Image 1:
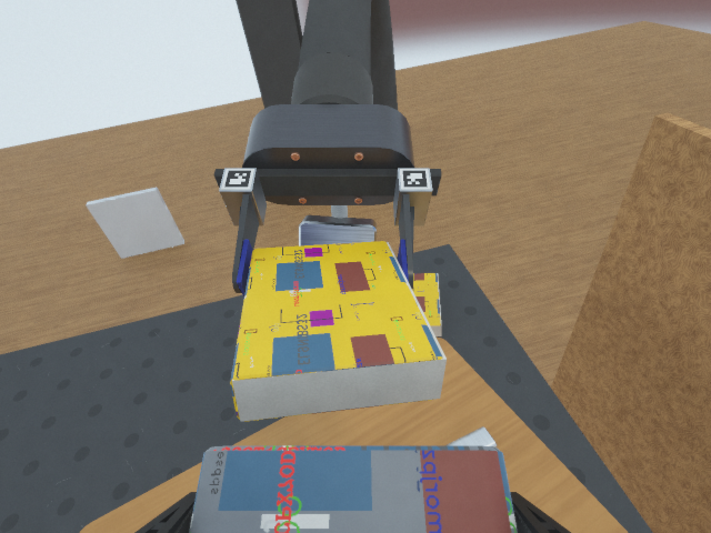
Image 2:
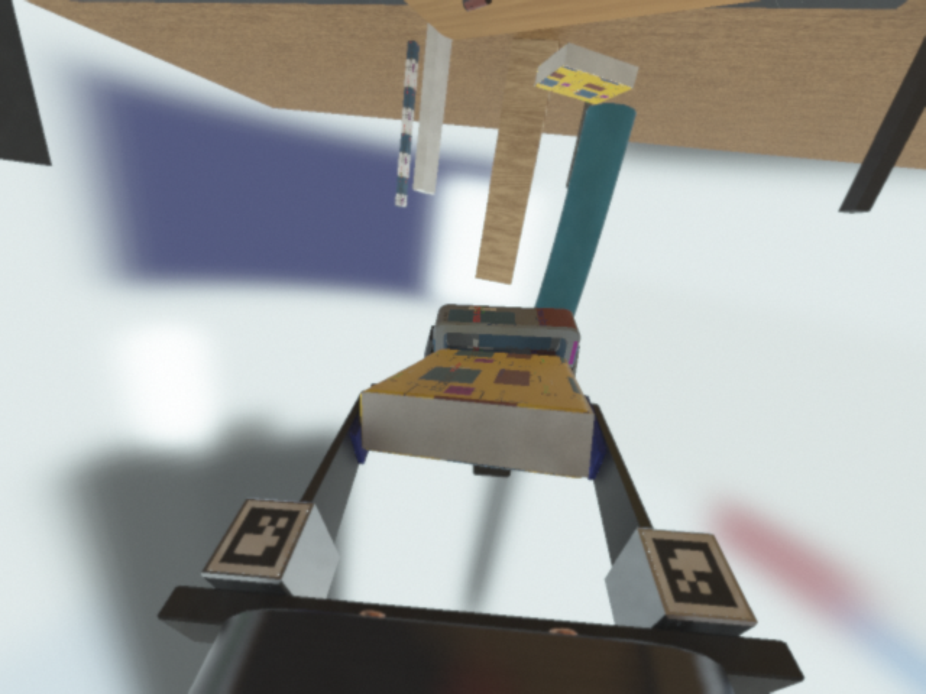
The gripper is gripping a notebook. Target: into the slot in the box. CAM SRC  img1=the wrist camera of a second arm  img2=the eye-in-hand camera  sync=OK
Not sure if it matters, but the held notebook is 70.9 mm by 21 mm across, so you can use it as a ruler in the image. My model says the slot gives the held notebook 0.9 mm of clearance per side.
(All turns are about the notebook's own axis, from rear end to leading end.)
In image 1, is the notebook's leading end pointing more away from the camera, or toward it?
toward

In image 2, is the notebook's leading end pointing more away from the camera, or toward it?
away
